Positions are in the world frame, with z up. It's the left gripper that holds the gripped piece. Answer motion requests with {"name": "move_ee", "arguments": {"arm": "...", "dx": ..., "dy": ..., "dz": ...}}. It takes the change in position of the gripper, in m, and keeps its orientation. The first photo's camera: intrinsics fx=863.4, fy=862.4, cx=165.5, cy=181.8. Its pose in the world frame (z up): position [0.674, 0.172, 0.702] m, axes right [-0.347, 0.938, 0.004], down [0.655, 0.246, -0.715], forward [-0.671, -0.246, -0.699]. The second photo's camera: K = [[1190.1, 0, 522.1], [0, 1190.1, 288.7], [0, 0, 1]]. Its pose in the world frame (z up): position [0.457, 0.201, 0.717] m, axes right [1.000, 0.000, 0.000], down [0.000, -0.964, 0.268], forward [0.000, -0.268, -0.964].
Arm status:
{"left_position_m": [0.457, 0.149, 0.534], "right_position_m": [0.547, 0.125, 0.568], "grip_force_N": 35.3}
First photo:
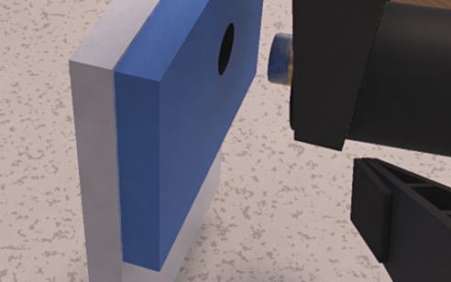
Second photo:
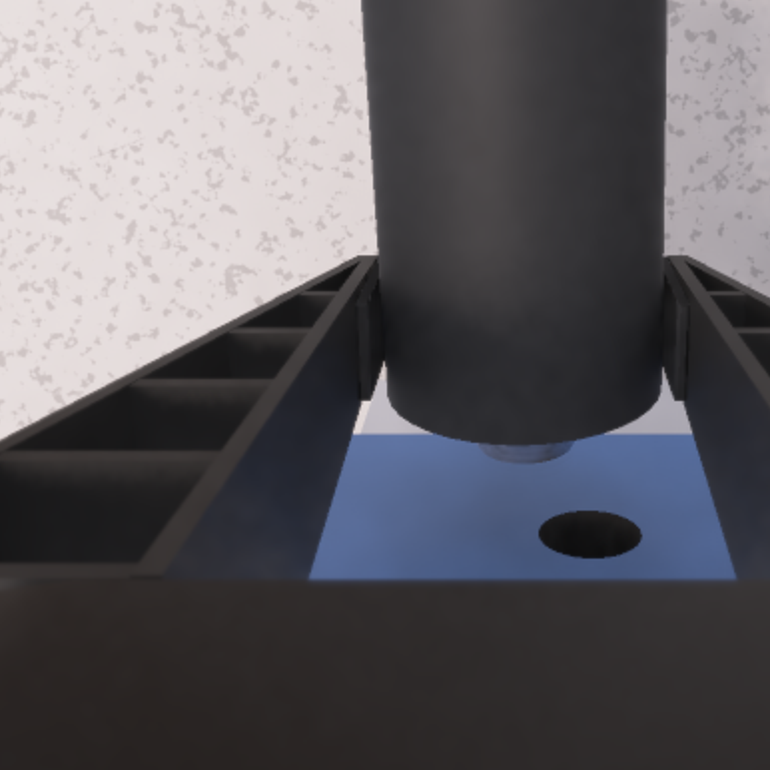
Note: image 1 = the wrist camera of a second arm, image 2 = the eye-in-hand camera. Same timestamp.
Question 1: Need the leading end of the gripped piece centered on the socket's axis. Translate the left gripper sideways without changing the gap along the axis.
{"name": "move_ee", "arguments": {"arm": "left", "dx": 0.010, "dy": 0.000, "dz": 0.007}}
